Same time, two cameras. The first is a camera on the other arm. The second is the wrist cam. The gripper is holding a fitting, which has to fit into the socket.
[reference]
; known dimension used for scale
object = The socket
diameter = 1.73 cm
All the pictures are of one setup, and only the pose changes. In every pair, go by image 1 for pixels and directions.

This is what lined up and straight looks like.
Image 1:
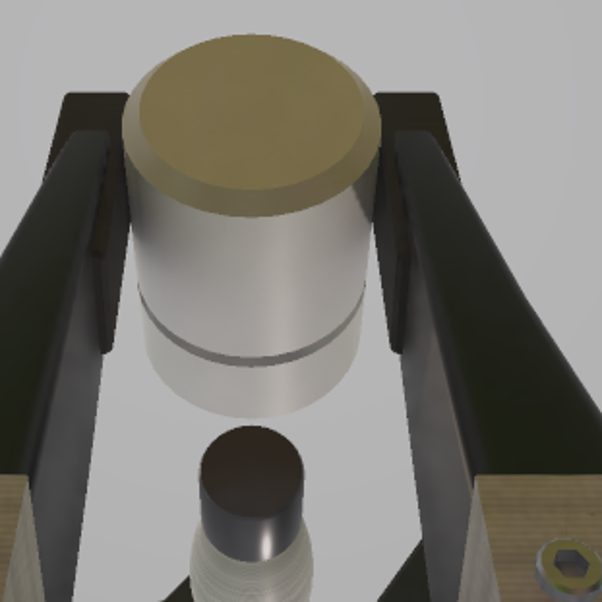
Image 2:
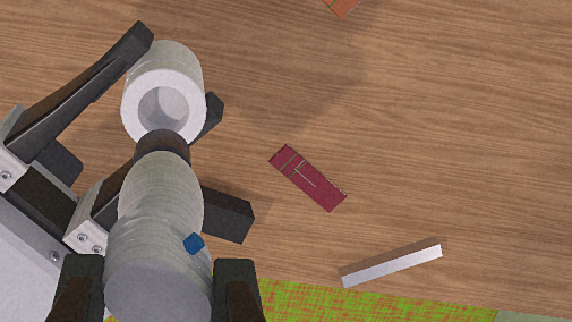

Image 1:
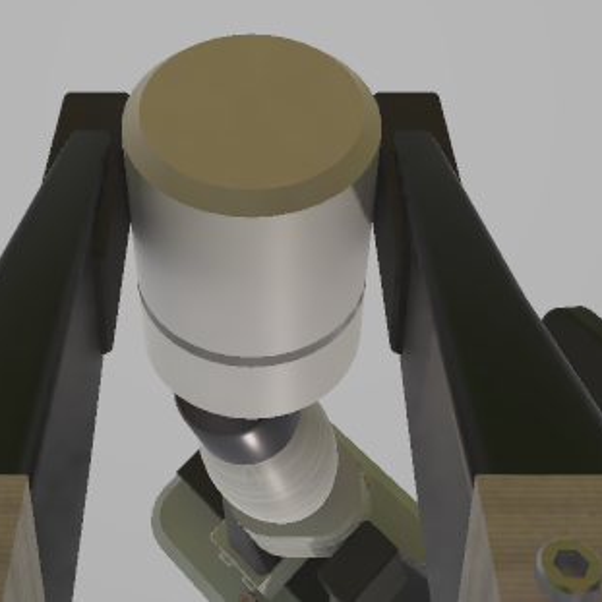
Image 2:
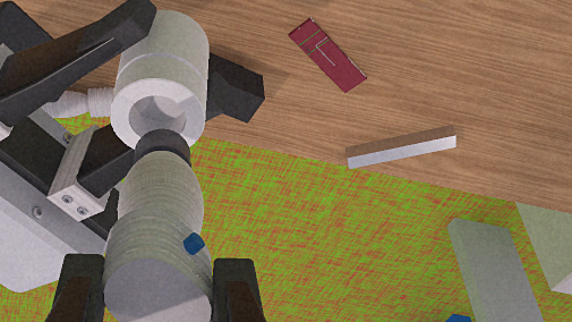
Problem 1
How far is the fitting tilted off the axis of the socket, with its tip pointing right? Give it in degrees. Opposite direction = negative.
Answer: -11
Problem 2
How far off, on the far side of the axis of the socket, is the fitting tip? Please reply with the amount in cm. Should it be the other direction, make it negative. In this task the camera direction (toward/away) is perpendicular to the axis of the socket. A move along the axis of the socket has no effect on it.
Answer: 0.1
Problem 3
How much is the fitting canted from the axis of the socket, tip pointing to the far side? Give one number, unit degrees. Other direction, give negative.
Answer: -15
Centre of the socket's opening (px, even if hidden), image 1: x=251, y=325
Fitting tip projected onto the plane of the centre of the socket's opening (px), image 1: x=227, y=322

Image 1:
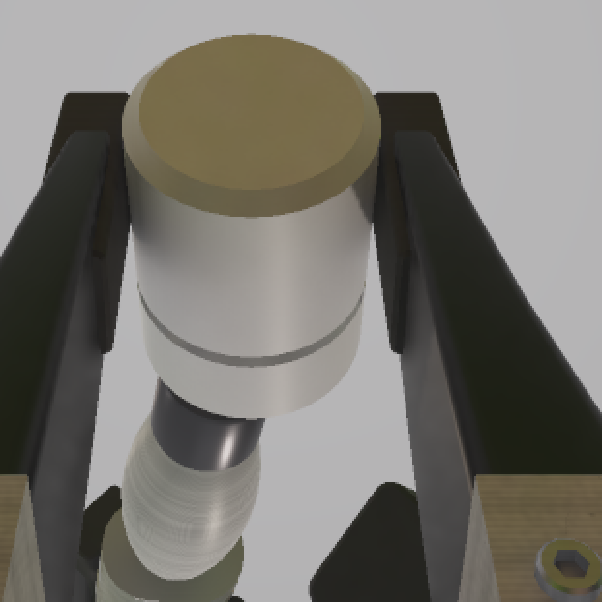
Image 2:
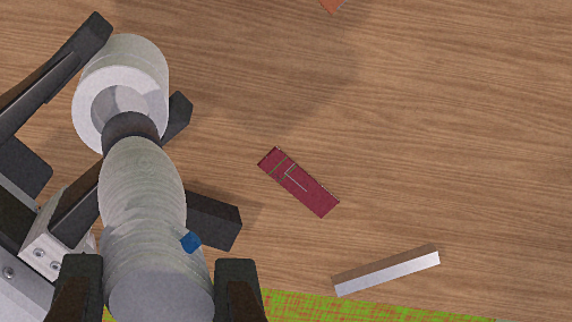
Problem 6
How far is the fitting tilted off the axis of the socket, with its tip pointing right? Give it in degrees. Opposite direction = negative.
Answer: 9
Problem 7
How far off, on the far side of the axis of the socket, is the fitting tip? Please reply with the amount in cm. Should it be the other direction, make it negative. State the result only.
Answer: 0.0
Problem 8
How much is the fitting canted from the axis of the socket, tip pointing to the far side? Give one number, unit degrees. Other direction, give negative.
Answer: -2
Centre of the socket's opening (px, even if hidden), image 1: x=251, y=325
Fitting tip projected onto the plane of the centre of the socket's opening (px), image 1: x=217, y=324

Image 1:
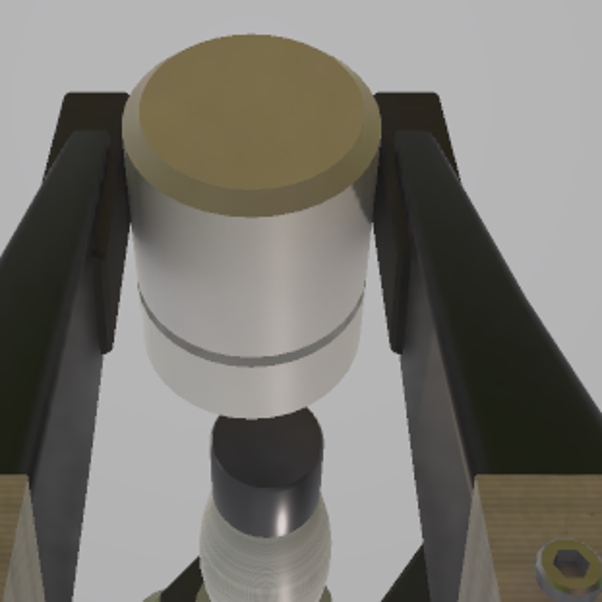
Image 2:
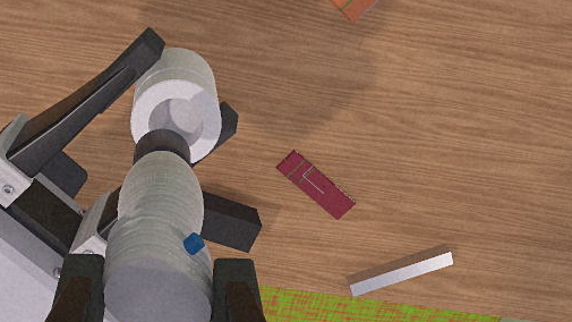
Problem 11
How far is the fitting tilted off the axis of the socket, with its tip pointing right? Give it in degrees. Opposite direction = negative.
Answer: 0
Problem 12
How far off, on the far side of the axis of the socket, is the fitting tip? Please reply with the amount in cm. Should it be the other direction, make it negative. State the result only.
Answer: -0.4
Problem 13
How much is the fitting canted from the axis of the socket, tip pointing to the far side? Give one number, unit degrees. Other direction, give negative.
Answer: 0
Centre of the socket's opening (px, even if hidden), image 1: x=251, y=325
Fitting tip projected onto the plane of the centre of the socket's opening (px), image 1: x=268, y=348

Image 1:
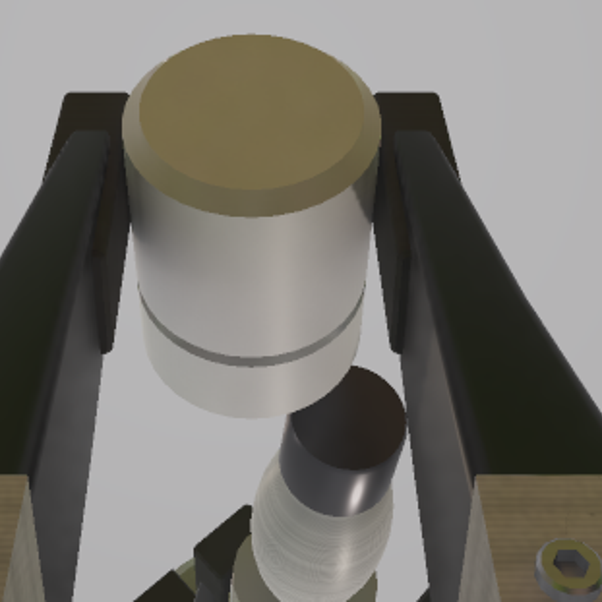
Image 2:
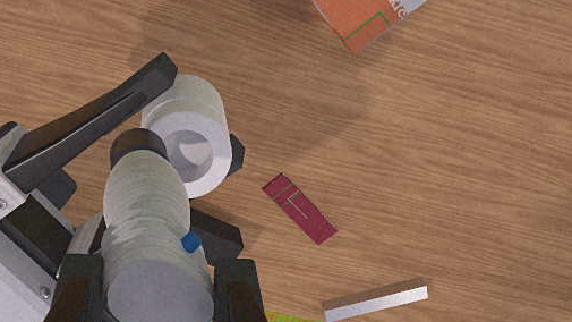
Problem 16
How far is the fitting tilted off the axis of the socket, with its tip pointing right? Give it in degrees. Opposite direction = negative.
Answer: 4
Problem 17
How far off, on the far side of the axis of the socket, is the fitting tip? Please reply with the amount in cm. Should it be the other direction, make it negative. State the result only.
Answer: -0.6
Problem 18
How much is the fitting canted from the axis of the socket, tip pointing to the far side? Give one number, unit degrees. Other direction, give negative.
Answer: -4
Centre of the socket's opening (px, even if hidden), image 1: x=251, y=325
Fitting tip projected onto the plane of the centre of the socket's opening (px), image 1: x=352, y=370

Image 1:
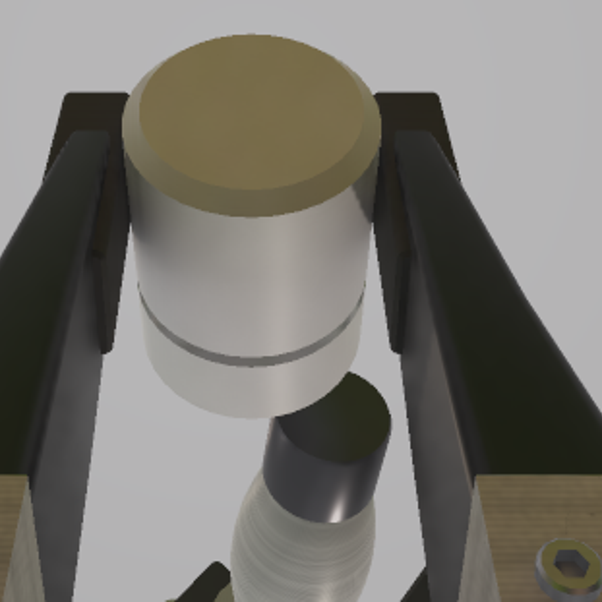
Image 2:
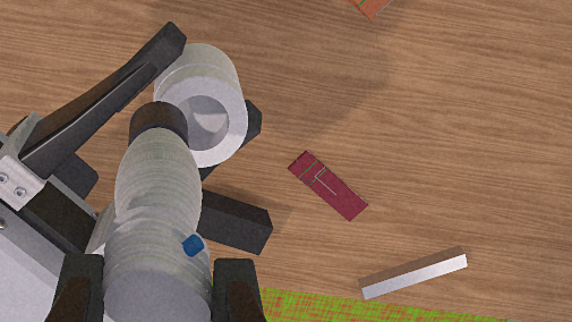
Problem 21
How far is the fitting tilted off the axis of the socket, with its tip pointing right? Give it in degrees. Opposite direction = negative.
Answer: 6
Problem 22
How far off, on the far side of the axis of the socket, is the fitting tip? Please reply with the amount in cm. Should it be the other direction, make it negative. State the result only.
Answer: -0.5
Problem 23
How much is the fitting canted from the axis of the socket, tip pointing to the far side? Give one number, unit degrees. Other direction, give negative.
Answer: 5
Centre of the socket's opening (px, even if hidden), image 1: x=251, y=325
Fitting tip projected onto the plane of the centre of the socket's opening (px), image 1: x=337, y=364
